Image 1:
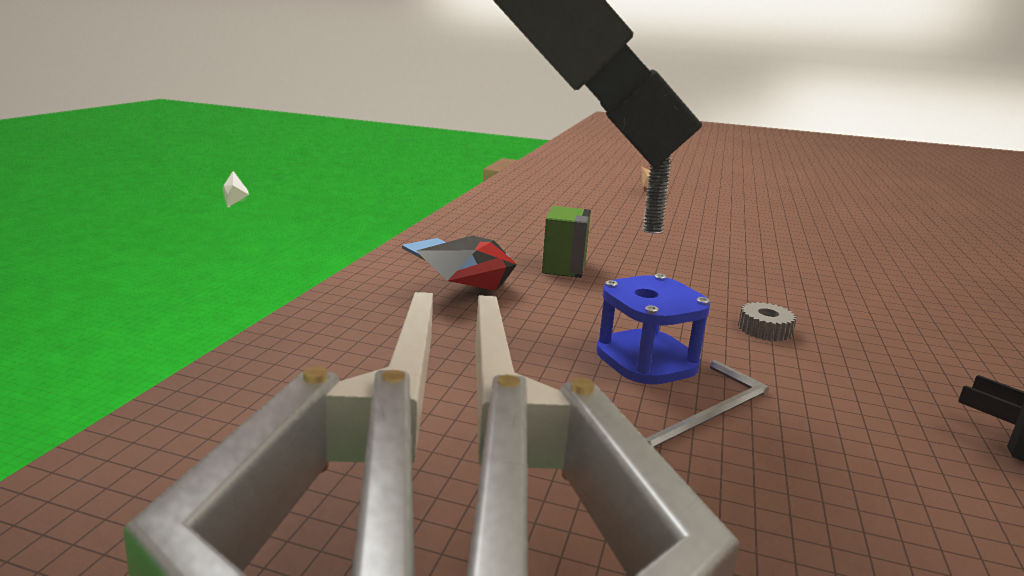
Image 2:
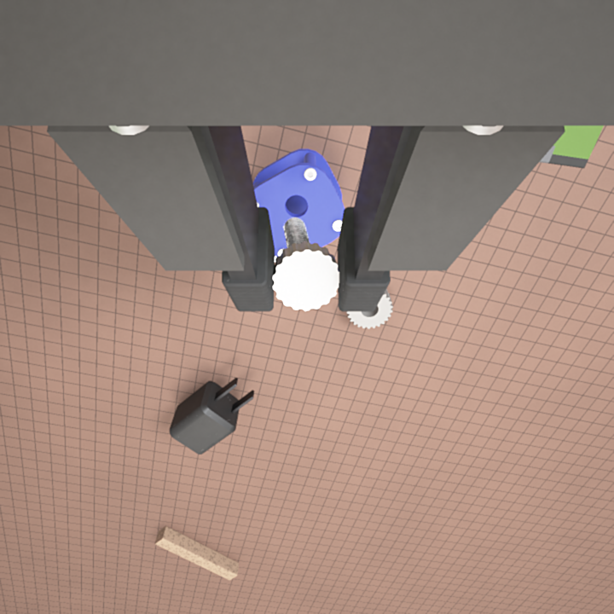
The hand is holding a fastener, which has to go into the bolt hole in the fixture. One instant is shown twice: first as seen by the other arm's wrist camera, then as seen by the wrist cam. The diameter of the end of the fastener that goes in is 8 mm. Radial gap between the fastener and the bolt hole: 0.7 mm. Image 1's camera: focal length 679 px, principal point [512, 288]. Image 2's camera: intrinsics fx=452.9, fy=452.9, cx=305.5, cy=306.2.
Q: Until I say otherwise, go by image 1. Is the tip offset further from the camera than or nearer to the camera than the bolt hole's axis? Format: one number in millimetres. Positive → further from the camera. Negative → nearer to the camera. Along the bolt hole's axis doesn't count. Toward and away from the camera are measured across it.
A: -0.5
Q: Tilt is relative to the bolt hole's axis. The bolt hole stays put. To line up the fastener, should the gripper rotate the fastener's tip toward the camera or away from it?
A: Rotate the tip 6° away from the camera.
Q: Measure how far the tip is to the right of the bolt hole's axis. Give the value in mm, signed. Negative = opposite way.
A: -0.9
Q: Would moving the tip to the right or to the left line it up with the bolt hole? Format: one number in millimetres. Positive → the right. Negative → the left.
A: 0.9
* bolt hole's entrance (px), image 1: [646, 293]
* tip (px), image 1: [652, 231]
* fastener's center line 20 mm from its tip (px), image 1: [658, 177]
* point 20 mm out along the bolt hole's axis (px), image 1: [653, 244]
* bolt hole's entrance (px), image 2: [296, 206]
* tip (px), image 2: [294, 227]
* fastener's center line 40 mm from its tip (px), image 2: [306, 279]
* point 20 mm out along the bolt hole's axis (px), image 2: [295, 224]
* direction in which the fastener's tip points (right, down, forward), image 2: [-0.11, -0.52, 0.85]
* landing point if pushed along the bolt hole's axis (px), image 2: [295, 204]
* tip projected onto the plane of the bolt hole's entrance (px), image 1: [644, 293]
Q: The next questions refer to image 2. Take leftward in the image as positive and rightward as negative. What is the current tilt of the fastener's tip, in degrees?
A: 6°
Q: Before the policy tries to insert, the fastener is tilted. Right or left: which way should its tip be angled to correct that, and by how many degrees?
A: Right, 6 degrees
